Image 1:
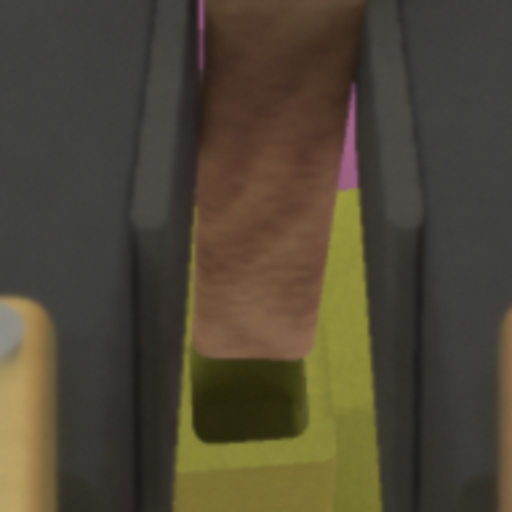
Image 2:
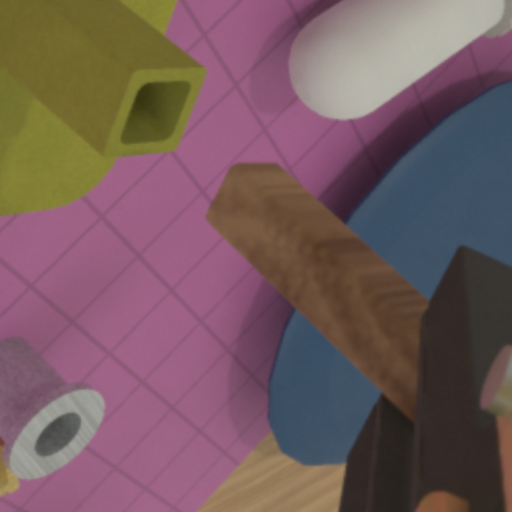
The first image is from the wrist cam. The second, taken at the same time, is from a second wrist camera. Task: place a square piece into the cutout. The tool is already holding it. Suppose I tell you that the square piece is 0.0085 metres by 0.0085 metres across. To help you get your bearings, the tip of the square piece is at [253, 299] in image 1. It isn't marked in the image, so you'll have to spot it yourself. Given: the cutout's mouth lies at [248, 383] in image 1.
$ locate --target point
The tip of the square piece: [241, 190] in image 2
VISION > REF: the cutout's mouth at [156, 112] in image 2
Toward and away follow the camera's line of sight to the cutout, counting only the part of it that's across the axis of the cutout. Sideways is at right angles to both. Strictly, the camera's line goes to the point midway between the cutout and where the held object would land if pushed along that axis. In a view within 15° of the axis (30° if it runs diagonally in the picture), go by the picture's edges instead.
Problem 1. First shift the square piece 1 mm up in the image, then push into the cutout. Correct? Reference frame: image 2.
No. Tilt the square piece's tail end 3° up in the image, pivoting on its tip. Turn it 4° counterclockwise, as seen from its tail end. Then make that move, and push it straight in.

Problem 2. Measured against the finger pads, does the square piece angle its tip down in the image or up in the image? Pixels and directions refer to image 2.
Up
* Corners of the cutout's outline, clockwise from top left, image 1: [187, 330], [301, 322], [311, 437], [193, 446]
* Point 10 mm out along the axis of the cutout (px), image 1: [247, 331]
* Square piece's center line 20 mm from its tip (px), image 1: [264, 182]
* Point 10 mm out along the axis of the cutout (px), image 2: [207, 154]
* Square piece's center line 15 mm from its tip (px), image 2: [322, 266]
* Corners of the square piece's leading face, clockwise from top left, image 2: [231, 160], [280, 160], [250, 218], [200, 221]
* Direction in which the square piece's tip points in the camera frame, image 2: [-0.69, -0.55, 0.47]
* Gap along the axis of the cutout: 17 mm
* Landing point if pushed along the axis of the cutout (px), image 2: [151, 116]
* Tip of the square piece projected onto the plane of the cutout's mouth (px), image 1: [255, 390]

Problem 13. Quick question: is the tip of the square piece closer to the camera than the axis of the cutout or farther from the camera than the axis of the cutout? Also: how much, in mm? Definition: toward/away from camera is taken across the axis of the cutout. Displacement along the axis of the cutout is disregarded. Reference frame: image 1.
1 mm closer

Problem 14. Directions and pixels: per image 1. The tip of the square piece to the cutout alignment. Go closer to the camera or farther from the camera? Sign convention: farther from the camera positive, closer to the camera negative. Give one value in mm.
1
